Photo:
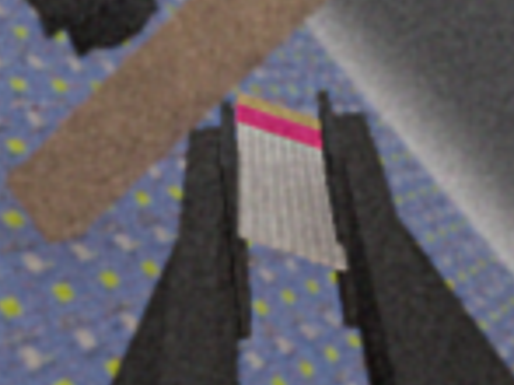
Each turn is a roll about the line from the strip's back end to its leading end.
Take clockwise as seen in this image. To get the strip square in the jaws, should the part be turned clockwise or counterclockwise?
counterclockwise
